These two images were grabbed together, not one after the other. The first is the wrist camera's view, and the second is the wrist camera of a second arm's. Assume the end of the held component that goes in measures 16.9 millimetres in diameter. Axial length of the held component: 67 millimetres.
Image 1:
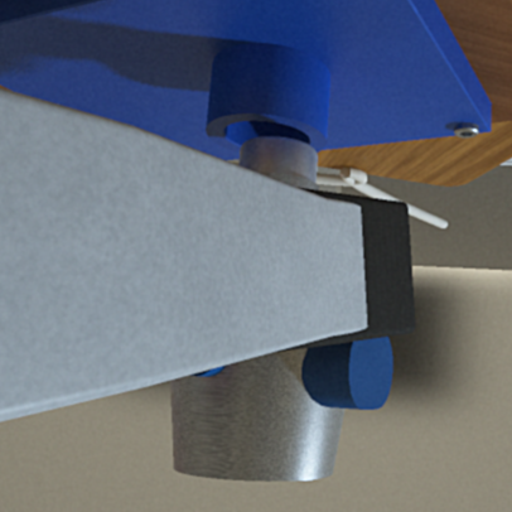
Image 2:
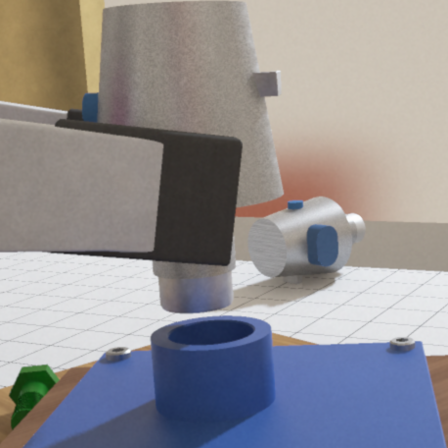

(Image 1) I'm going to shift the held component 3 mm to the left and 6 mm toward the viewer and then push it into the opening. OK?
Not yet. That move goes the wrong way. Move the held component 3 mm to the left and 6 mm away from the viewer. Then slide it straight in.
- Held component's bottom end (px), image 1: (279, 150)
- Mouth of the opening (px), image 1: (266, 138)
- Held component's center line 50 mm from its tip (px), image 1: (261, 382)
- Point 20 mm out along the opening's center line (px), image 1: (259, 223)
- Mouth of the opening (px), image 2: (211, 331)
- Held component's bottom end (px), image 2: (197, 304)
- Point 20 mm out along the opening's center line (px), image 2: (204, 244)
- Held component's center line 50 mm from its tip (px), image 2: (180, 85)
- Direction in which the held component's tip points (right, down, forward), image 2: [0.05, 0.98, 0.17]
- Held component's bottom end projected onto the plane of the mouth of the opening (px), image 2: (198, 325)
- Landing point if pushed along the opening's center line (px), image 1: (281, 129)
